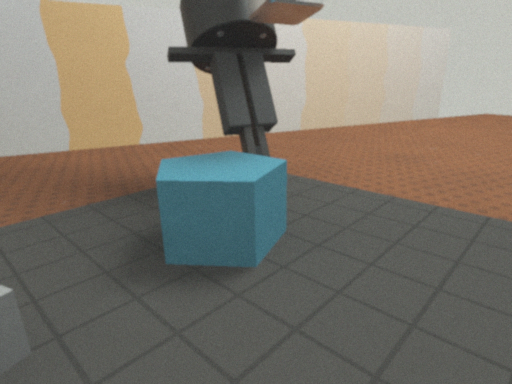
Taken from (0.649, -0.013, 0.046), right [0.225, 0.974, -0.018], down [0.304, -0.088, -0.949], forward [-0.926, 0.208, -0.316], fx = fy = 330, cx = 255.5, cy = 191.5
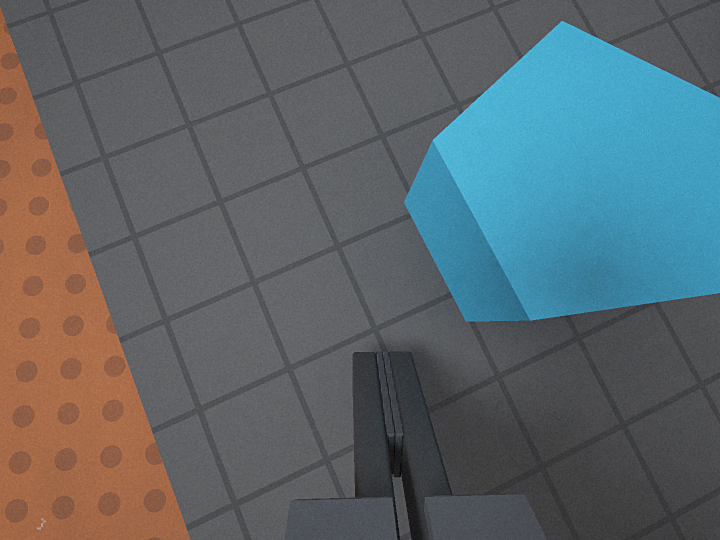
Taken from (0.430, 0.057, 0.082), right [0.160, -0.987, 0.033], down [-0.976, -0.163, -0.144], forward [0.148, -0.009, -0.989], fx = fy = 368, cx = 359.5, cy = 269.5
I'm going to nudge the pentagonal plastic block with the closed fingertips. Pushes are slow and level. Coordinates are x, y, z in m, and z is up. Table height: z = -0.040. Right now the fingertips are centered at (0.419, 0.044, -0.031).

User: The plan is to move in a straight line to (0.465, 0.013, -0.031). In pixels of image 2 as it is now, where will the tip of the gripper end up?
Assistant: (499, 238)

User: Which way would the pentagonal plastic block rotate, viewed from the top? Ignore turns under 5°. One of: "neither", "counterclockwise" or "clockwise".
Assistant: neither
